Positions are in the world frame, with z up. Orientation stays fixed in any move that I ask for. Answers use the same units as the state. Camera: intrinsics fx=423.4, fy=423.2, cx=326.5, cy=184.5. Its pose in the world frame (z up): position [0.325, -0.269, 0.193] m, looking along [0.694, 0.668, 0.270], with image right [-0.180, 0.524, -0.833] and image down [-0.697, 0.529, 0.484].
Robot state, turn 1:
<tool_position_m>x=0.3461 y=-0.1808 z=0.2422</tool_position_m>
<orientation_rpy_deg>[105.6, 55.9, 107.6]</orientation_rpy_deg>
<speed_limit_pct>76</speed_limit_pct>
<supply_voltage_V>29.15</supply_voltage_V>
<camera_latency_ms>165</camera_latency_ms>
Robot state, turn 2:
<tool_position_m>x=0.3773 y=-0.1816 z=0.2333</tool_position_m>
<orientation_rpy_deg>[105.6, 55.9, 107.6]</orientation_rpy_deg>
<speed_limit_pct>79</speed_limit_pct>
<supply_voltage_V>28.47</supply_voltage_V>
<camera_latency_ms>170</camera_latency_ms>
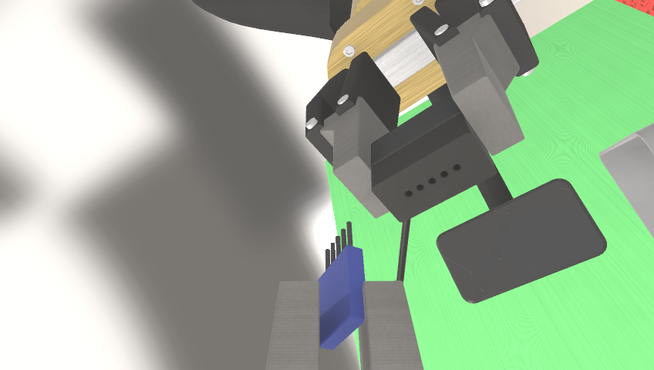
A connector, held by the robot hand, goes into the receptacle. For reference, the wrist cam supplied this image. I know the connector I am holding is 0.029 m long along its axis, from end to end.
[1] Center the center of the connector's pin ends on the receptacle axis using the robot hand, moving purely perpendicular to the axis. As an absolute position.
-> x=0.3744 y=-0.1860 z=0.2027
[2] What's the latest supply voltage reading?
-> 28.47 V
